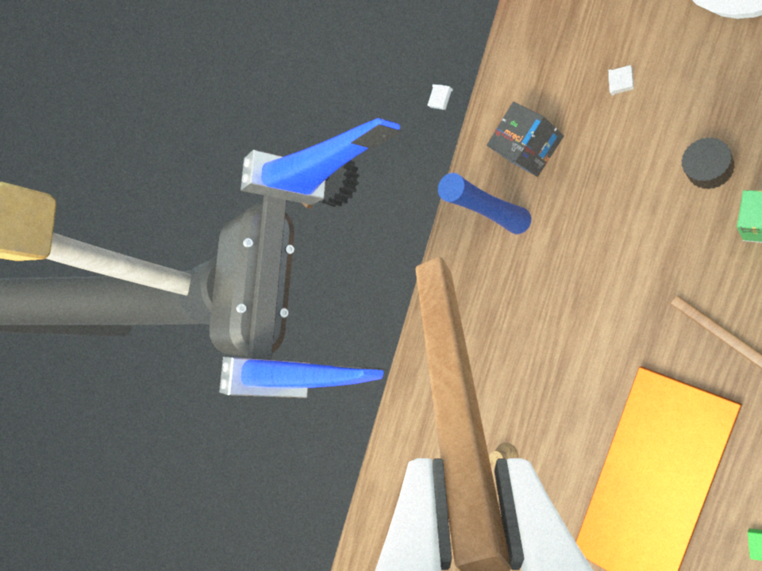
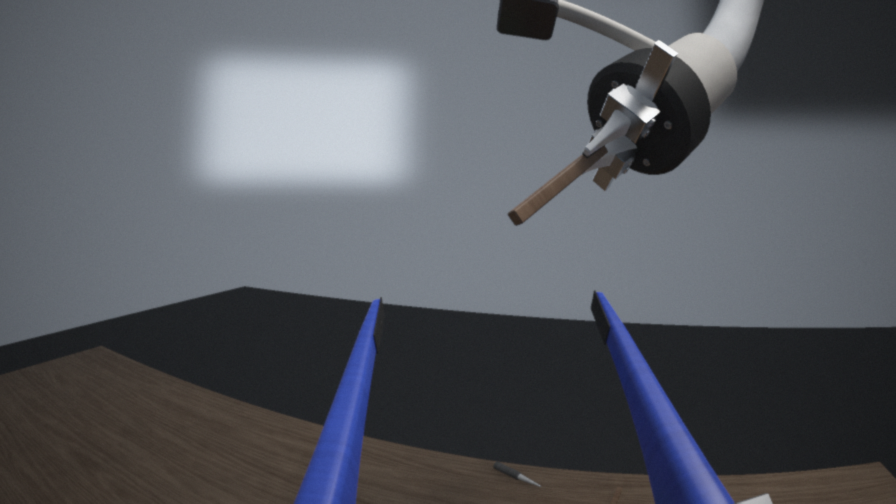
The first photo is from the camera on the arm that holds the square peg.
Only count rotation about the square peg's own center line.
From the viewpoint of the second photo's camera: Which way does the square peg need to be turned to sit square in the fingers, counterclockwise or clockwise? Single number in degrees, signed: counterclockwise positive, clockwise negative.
27.3
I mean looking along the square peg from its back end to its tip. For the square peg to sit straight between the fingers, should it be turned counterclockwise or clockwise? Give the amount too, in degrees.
clockwise, 27.3 deg
